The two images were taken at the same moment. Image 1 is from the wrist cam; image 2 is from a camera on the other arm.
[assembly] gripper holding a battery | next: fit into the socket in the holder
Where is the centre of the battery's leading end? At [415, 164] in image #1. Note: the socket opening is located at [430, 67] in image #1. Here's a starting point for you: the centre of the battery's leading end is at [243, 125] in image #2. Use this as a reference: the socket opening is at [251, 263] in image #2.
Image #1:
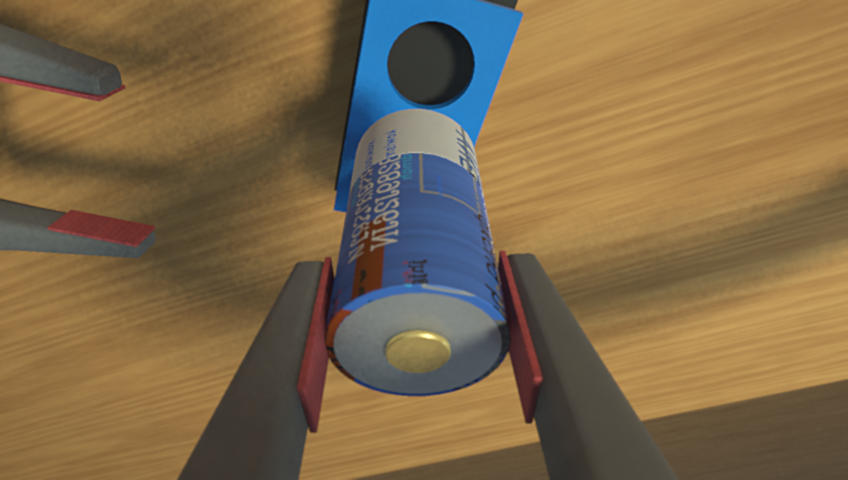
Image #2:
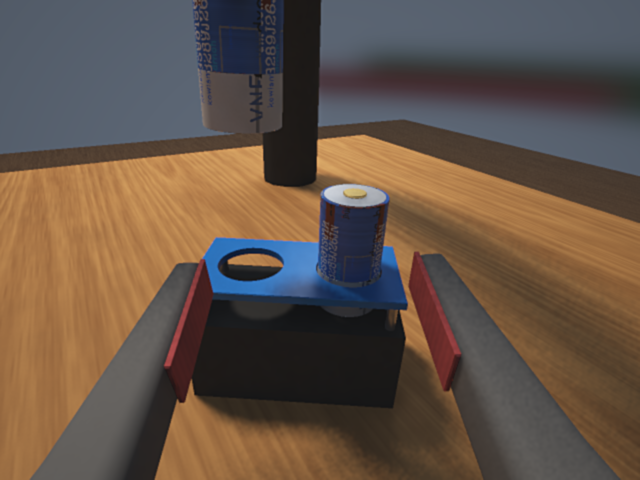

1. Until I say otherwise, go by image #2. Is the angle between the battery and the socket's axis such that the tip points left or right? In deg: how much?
left, 1 degree

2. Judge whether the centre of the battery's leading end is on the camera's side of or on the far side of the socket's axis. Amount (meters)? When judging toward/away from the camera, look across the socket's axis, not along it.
camera's side, 0.0079 m

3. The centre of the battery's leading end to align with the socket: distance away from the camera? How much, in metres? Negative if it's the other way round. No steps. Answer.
+0.0079

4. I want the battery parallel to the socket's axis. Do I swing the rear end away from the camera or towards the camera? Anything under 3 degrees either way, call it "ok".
ok

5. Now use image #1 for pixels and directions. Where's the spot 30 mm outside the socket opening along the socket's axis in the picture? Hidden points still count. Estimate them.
[435, 99]

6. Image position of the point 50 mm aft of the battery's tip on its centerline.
[417, 302]

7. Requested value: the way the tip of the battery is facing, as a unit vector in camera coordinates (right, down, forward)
[-0.02, -0.66, 0.75]

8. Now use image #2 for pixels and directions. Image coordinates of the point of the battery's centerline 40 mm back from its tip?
[239, 16]

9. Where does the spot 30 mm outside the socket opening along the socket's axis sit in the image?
[248, 211]

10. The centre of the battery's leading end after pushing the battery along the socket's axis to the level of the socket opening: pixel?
[251, 271]

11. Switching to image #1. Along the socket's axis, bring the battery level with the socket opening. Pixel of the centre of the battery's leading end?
[411, 67]

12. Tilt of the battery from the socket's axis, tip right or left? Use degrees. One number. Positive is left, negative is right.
-1
